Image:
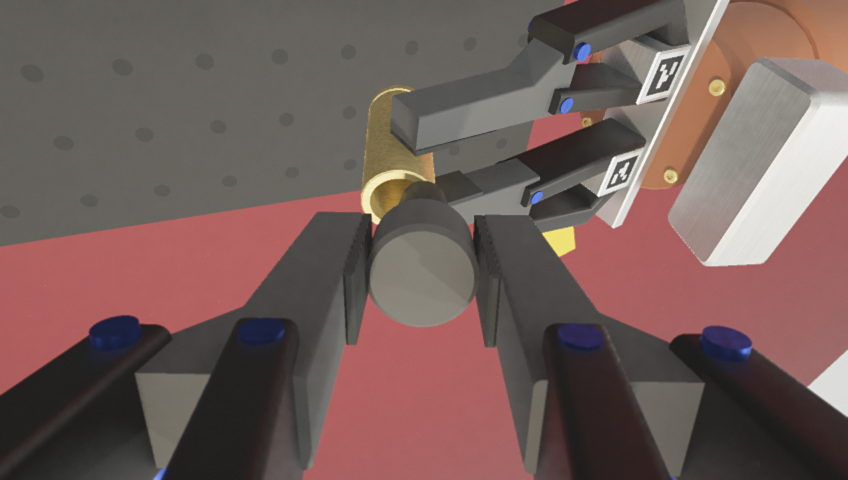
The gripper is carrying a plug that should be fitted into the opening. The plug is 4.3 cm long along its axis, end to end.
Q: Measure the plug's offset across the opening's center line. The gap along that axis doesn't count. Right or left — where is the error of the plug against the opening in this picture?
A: Right

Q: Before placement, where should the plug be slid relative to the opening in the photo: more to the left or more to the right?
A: It should be slid more to the left.

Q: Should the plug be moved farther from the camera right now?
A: Yes

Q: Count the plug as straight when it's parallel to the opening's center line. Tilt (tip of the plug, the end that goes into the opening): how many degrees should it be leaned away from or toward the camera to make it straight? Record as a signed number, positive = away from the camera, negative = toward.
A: -20.0°

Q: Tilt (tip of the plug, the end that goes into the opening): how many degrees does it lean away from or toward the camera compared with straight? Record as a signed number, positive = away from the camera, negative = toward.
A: 20.0°

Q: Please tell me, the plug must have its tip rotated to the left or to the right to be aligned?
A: To the left.

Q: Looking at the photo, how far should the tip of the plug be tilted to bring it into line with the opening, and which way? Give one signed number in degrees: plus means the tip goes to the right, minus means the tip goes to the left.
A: -2.1°

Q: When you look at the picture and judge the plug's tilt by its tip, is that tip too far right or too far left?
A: The tip is too far right.
